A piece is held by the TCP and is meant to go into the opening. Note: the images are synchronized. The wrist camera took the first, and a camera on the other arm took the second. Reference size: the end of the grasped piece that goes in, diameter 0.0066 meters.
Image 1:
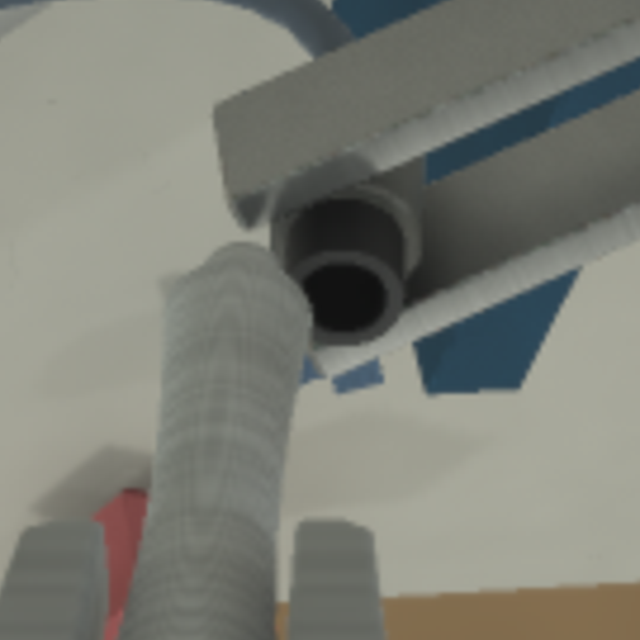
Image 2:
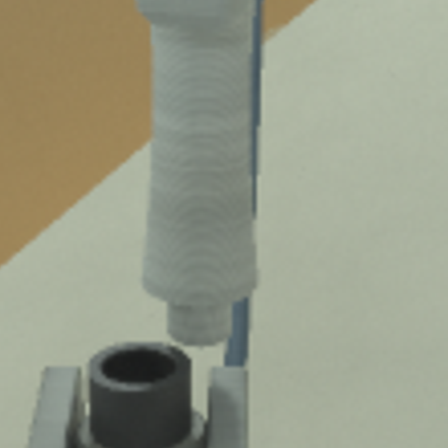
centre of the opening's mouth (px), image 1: (342, 299)
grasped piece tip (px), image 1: (243, 272)
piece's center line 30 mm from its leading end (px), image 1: (209, 549)
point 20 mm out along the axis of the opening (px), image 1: (332, 479)
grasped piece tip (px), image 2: (199, 332)
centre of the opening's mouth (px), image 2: (139, 365)
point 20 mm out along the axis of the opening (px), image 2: (131, 169)
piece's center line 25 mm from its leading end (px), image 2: (201, 95)
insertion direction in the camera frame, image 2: [0.01, 0.95, 0.32]
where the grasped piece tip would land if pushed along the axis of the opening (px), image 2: (199, 334)
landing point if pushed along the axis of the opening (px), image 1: (243, 270)
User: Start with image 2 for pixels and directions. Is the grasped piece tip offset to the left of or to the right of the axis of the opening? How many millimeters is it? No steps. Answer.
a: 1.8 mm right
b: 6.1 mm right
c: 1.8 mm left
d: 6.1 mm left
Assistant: b
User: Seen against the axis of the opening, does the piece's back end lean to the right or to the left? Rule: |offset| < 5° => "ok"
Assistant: ok
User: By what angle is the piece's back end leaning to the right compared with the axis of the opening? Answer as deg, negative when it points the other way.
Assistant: +1
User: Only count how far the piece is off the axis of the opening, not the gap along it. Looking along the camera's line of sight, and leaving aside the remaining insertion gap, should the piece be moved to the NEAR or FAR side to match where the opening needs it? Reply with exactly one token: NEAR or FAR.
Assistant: NEAR
